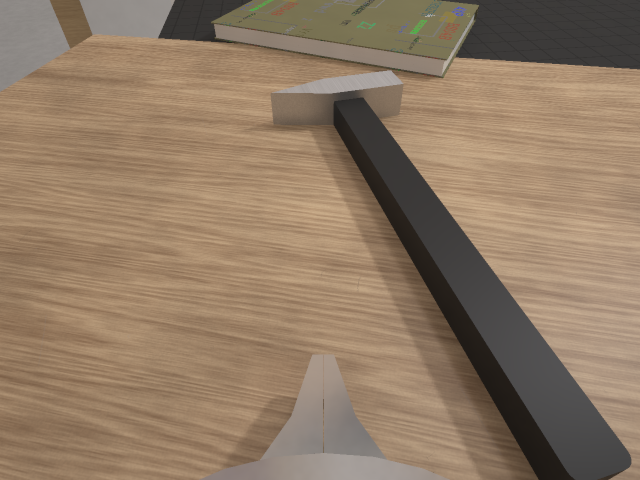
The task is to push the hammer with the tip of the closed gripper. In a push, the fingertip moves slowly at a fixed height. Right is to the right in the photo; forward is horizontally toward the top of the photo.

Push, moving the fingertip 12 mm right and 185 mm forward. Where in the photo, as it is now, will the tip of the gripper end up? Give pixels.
(339, 106)

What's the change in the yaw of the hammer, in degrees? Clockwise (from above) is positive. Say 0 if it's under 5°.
0
